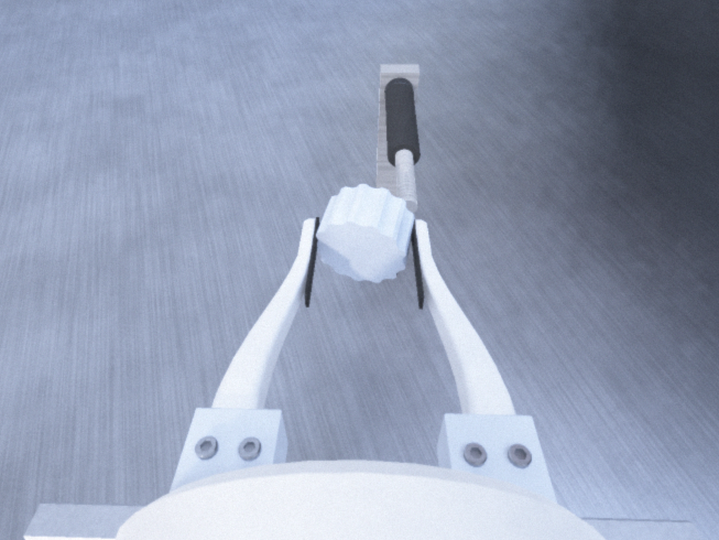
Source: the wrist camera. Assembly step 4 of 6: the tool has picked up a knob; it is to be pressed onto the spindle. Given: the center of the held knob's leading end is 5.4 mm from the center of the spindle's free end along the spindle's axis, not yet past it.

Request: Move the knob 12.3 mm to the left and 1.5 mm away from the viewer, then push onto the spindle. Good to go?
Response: Not yet. That move goes the wrong way. Tilt the knob's tail end 12.9° to the right, pivoting on its leading end. Shift the knob 12.3 mm to the right and 1.5 mm away from the viewer. Then push it straight on.
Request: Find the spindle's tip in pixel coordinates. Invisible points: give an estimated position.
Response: (407, 207)
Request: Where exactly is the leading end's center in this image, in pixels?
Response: (370, 217)
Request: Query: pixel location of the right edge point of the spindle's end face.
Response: (417, 207)
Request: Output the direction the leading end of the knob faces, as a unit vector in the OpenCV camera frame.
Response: [0.25, -0.75, 0.62]
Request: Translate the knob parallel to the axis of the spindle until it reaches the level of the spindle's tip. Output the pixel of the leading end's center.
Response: (370, 205)
